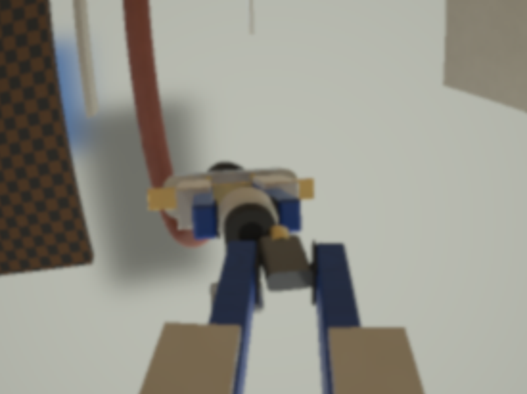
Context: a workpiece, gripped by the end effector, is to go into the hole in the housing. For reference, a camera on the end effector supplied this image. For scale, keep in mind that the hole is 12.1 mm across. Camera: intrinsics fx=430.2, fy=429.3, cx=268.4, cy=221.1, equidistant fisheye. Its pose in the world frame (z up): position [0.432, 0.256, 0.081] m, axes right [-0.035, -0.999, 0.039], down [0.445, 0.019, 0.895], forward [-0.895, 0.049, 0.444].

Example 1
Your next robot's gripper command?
Tilt the workpiece's rear end 6° towards the camera, pivoting on its tip. Shift the workpiece 10 mm left and 1 mm away from the camera. Then slide it straight in.
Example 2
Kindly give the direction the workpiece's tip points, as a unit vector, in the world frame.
[-0.98, 0.18, -0.11]
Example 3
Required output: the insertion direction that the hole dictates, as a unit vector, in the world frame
[-0.98, 0.19, -0.01]
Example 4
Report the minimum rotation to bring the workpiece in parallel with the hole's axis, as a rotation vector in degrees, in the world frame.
[1, 6, 0]
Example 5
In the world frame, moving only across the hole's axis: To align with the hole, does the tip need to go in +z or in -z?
+z
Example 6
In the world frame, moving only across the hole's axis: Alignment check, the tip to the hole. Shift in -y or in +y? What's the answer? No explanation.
+y
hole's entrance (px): (251, 233)
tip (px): (276, 236)
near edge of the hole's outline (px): (247, 222)
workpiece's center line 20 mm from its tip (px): (285, 264)
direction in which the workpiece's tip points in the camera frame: [-0.15, -0.53, 0.83]
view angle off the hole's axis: 29°
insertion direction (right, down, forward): [-0.16, -0.44, 0.88]
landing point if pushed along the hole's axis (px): (272, 224)
